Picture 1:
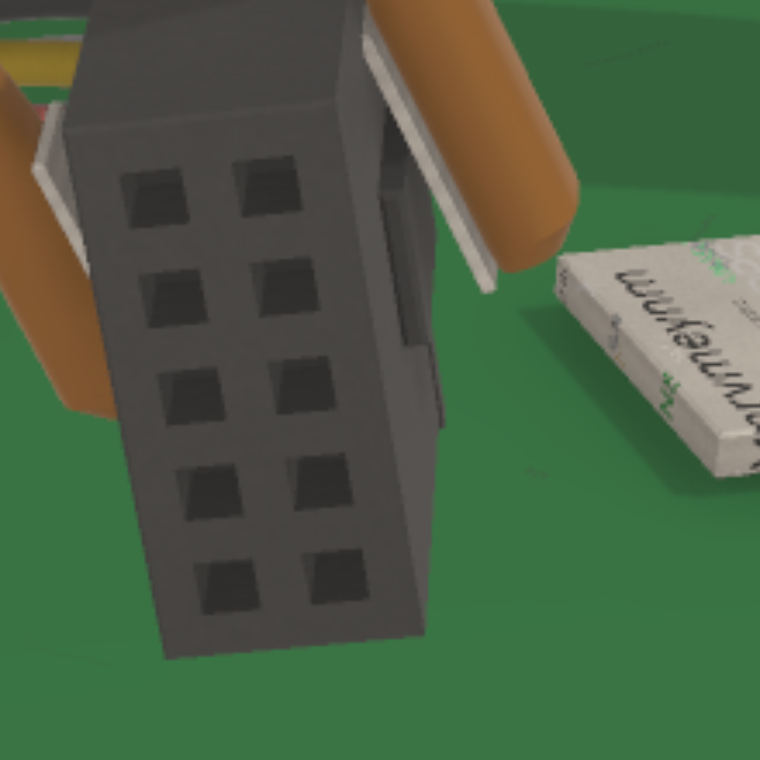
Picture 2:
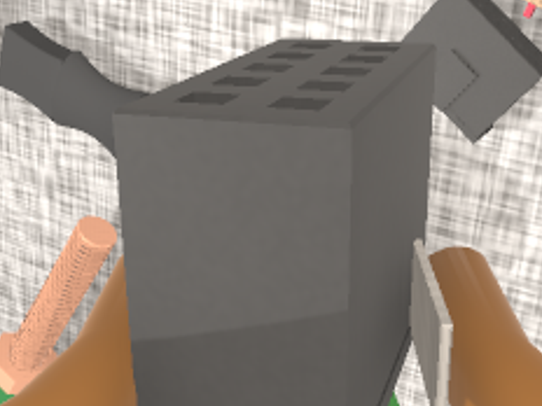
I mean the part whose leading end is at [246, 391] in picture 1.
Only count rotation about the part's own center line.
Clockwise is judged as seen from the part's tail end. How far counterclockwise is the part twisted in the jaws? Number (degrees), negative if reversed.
16
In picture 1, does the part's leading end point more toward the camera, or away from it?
toward
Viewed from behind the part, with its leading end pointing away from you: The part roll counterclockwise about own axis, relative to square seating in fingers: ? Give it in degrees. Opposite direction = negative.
16
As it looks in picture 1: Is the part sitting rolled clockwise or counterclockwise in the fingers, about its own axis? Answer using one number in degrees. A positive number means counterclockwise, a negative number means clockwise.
-16
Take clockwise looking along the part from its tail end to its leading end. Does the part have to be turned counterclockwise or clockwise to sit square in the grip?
clockwise
